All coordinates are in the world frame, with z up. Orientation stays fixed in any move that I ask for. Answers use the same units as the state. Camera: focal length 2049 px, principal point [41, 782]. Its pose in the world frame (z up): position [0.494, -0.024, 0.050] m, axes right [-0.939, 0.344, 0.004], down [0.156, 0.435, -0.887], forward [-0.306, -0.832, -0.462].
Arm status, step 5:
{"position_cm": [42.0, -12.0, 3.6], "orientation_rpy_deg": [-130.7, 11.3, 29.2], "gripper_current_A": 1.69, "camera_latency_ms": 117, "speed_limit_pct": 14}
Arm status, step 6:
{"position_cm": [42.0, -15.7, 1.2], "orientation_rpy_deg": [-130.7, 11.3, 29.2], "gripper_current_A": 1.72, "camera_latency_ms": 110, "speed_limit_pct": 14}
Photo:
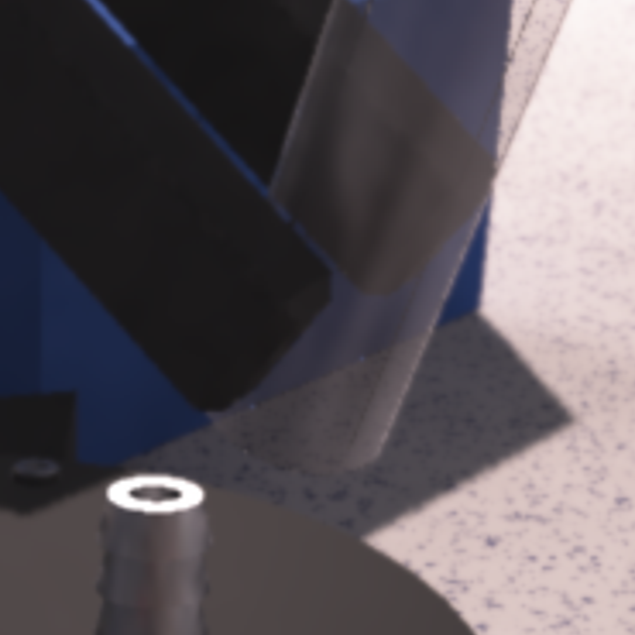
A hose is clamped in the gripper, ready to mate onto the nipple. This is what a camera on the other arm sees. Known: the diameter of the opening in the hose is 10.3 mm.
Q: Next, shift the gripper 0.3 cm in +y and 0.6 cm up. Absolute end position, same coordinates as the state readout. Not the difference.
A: [42.0, -15.4, 1.8]

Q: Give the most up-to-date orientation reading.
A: [-130.7, 11.3, 29.2]

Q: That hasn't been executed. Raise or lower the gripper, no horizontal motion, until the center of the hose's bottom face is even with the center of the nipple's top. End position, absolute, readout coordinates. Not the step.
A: [42.0, -15.7, 0.3]
